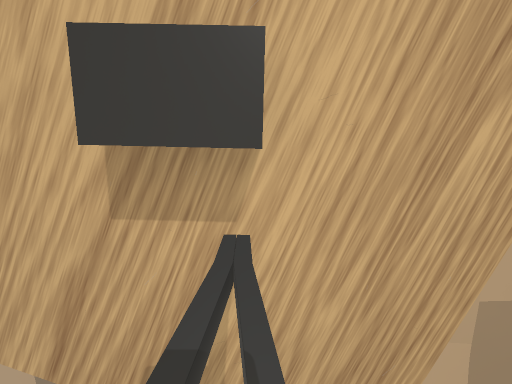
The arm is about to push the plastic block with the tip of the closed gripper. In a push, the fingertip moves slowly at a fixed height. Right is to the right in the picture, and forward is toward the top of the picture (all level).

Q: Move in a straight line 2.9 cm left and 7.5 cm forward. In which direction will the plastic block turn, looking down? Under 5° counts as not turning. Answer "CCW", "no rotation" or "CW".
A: no rotation

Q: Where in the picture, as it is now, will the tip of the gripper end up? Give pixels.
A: [175, 97]

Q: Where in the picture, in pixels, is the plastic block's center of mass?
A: [184, 97]

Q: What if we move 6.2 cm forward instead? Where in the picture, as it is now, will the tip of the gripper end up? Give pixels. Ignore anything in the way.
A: [235, 124]

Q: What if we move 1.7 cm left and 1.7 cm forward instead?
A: [203, 214]

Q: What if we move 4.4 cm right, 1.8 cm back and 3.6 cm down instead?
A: [306, 250]

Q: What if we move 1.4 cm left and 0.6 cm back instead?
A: [211, 255]

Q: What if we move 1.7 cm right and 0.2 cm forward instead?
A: [268, 241]

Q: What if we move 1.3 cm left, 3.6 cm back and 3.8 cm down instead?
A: [223, 272]
